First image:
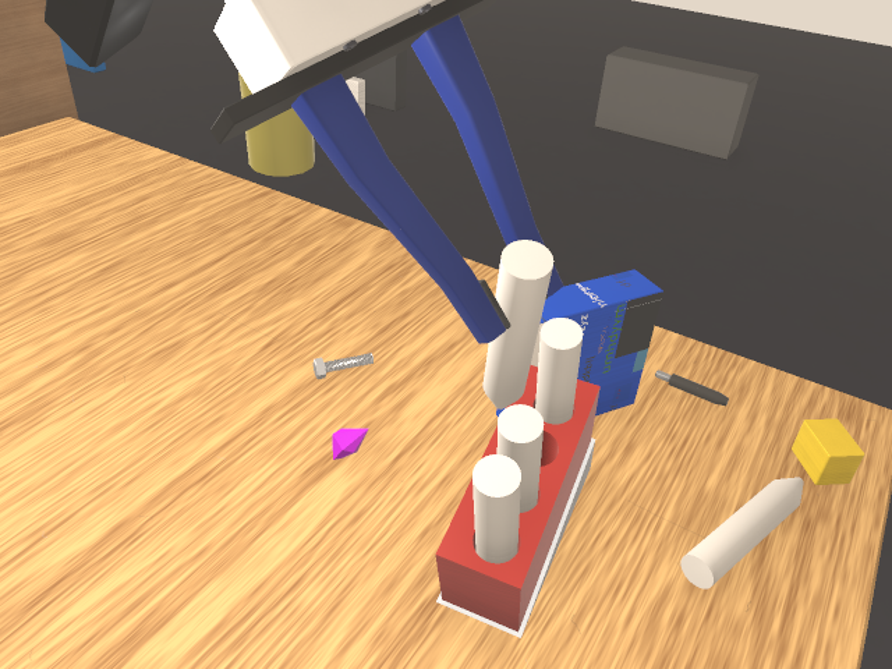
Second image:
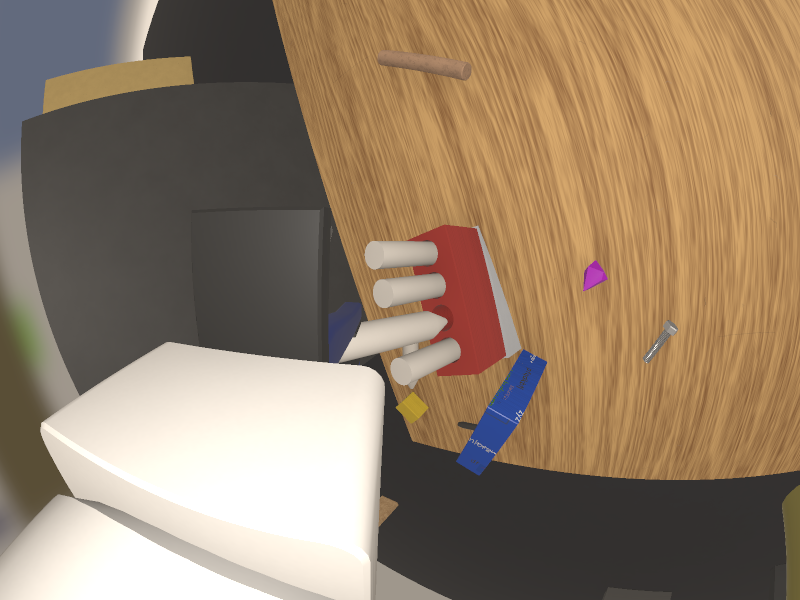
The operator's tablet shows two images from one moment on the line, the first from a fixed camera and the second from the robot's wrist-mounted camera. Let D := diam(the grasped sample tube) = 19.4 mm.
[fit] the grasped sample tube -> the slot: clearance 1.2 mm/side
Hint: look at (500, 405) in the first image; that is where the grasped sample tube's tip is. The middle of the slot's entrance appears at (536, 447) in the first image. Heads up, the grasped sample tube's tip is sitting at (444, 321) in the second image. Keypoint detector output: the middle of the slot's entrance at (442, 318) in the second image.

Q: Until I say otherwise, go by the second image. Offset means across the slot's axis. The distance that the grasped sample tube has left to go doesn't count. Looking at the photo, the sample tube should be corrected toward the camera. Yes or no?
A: No
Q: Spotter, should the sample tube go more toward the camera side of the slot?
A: No
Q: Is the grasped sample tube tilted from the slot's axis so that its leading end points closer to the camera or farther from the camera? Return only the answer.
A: Closer
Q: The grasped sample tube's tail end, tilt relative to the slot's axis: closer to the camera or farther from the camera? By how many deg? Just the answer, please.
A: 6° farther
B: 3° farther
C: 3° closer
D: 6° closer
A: A
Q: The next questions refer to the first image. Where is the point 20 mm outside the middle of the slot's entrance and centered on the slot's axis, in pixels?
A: (538, 424)
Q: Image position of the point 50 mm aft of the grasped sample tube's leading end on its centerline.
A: (511, 345)
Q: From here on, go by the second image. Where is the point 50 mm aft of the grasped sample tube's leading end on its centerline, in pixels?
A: (388, 333)
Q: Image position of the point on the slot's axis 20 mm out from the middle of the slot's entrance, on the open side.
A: (426, 322)
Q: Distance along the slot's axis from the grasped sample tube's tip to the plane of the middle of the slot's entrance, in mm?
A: 24.4 mm
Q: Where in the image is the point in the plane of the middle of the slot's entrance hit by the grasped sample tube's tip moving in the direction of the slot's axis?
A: (462, 315)
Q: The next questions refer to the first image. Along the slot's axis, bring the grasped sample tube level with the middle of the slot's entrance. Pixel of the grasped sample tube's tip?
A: (500, 433)
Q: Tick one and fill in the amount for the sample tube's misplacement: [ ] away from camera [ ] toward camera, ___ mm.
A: Away from camera, 7.3 mm
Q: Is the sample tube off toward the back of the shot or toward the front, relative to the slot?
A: Toward the back
